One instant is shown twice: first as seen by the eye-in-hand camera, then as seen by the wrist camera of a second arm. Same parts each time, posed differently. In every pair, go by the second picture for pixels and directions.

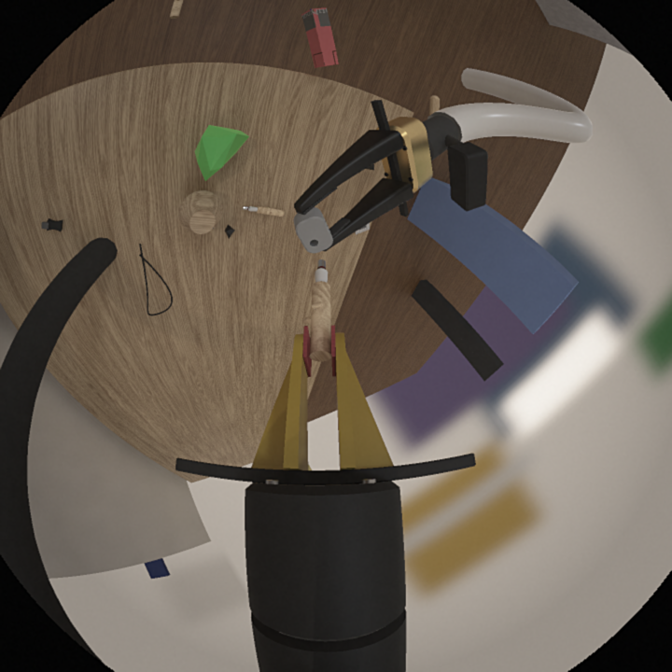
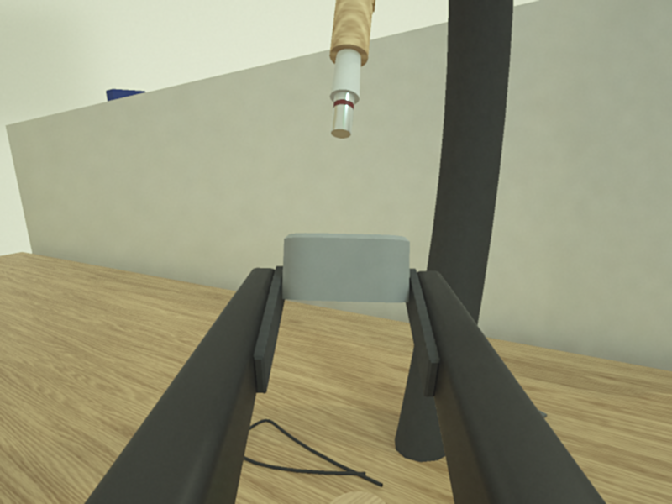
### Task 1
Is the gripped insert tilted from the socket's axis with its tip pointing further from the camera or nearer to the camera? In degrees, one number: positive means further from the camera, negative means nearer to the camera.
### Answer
-10
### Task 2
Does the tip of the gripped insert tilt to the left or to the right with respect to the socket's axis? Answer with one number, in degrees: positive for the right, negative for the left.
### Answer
-4
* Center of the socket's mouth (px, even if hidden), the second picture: [326, 237]

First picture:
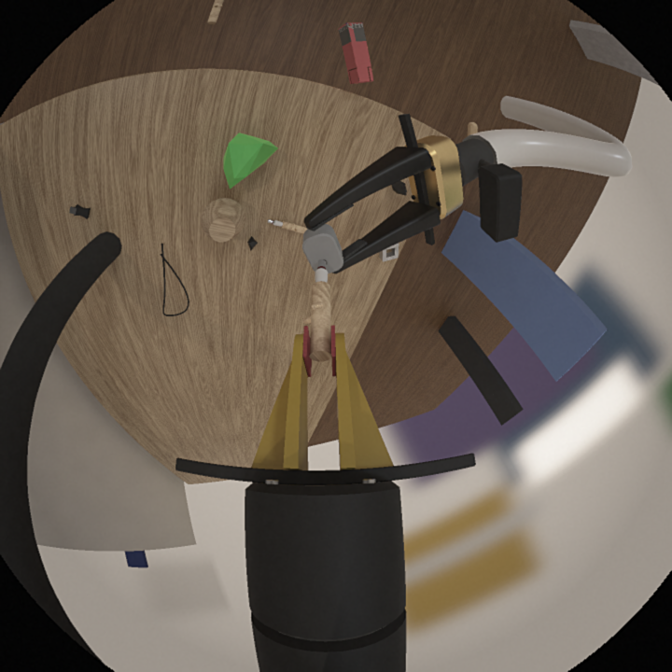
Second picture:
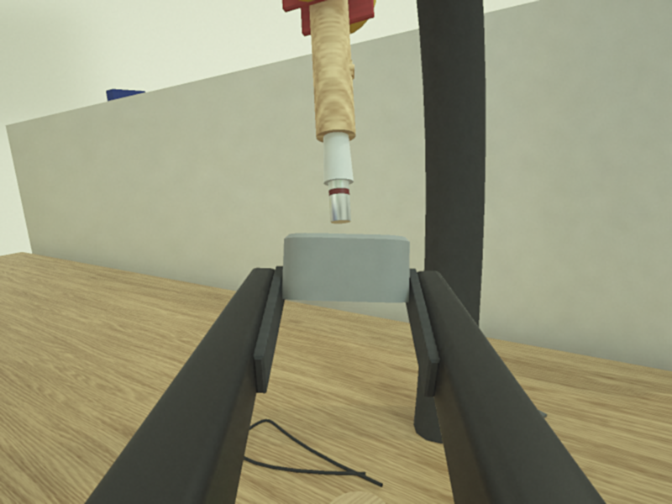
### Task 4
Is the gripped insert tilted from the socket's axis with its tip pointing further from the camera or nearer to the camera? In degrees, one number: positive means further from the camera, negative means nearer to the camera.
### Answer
-4
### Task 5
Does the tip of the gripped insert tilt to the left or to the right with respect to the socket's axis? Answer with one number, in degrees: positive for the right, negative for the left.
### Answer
5
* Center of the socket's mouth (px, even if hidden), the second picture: [326, 237]

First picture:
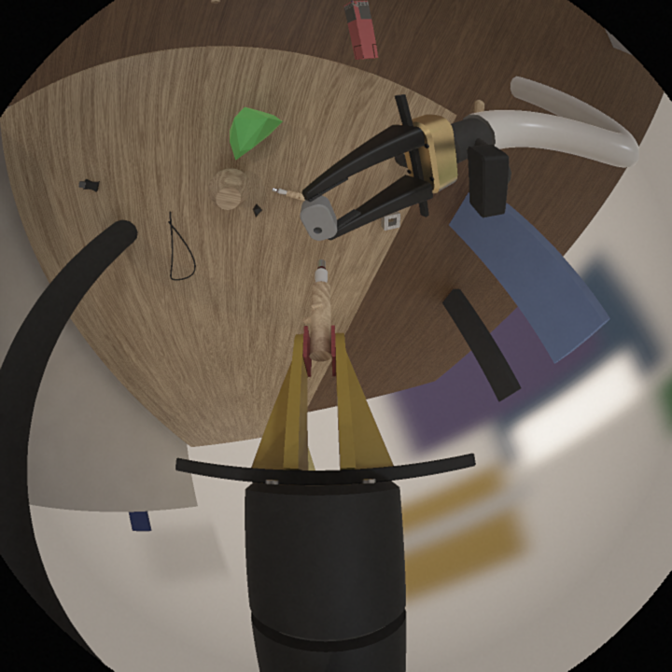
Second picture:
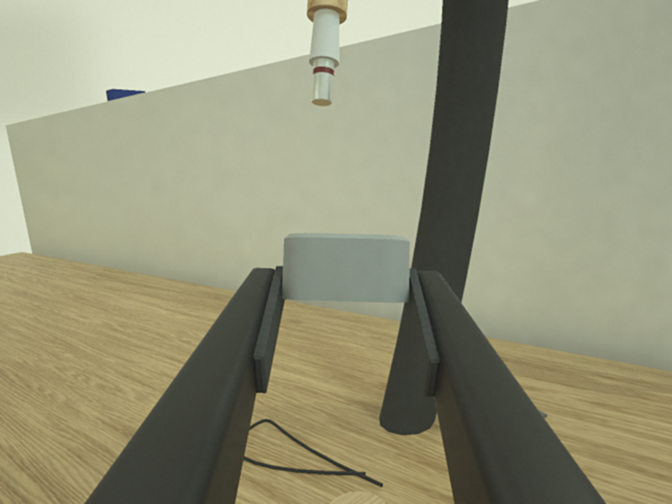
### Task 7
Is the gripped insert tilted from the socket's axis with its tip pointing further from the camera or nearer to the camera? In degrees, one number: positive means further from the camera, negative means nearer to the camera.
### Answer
1
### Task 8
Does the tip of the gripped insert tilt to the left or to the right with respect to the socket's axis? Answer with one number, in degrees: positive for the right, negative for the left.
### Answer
-2
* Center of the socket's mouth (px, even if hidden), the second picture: [326, 237]

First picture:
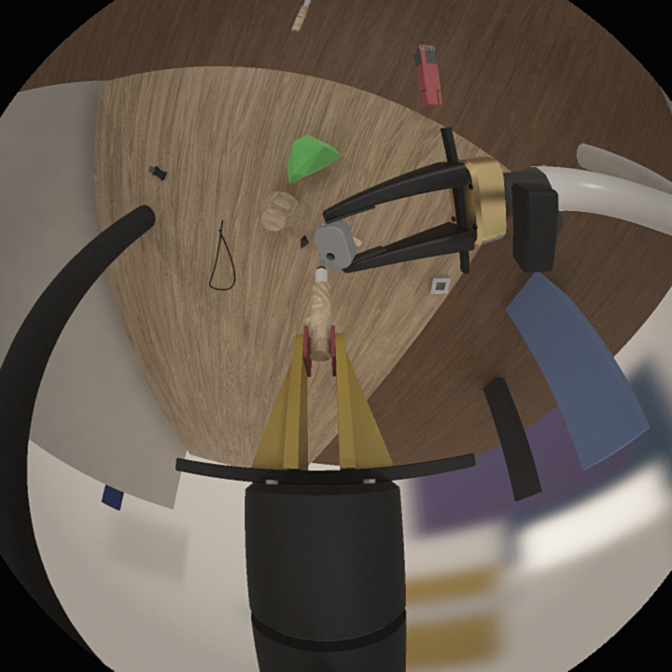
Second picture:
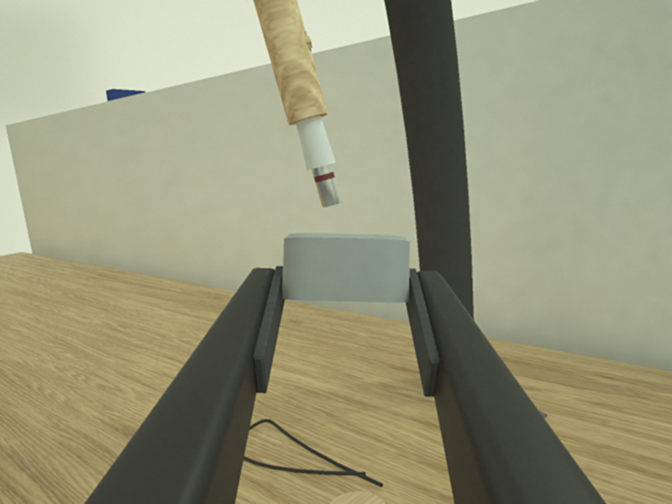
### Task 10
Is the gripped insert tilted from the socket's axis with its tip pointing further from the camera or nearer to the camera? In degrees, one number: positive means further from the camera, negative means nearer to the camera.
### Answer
14
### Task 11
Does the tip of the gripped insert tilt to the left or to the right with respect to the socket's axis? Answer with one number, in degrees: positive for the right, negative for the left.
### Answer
17
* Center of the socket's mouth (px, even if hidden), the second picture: [326, 237]

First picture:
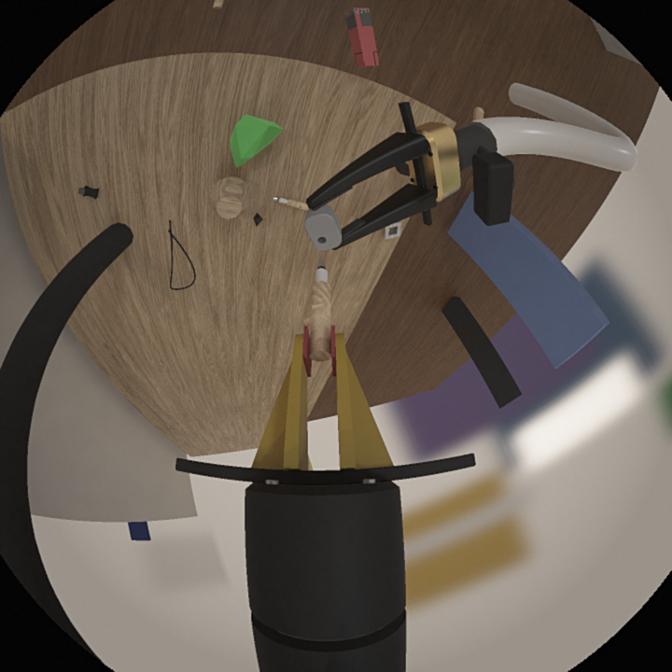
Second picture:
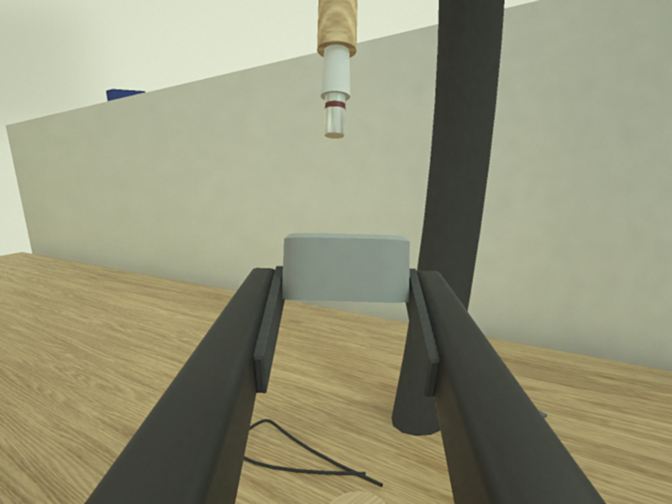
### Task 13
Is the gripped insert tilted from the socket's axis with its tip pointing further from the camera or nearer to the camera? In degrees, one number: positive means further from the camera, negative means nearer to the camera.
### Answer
0
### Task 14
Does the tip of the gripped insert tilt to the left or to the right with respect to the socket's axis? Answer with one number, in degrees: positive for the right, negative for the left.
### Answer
0
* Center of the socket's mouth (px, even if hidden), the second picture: [326, 237]
